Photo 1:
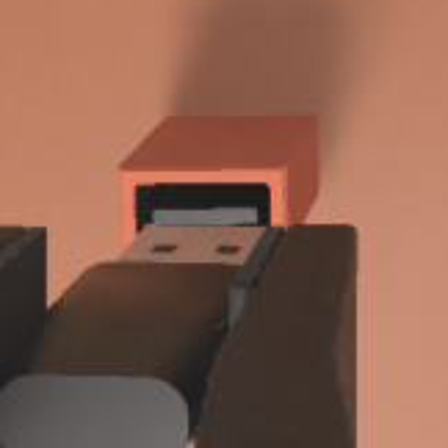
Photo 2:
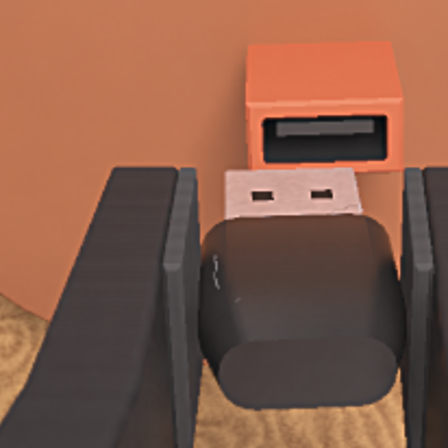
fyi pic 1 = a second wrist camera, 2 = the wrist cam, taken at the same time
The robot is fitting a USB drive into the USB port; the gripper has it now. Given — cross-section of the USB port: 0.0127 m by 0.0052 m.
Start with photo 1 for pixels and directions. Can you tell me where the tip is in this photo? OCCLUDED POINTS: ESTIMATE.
(215, 250)

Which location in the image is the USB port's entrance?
(202, 210)

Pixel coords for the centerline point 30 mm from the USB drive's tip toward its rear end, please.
(95, 414)

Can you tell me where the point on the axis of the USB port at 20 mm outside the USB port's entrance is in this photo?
(141, 295)

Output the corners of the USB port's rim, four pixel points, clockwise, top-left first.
(133, 183), (270, 181), (272, 236), (135, 238)

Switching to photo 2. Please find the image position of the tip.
(289, 189)

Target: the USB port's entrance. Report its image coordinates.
(325, 139)

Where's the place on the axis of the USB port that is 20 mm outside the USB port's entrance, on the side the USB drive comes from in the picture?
(333, 233)

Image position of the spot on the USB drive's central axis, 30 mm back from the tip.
(307, 368)

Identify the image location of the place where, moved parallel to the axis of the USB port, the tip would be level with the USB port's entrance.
(288, 142)

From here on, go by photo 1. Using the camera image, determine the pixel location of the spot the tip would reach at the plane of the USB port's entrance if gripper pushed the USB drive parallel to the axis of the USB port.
(243, 207)

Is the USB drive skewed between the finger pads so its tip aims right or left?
right

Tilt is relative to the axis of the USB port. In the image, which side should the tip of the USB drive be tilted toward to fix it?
Left

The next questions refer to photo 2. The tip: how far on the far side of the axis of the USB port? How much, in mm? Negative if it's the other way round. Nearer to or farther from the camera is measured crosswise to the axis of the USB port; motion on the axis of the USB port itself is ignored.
0.1
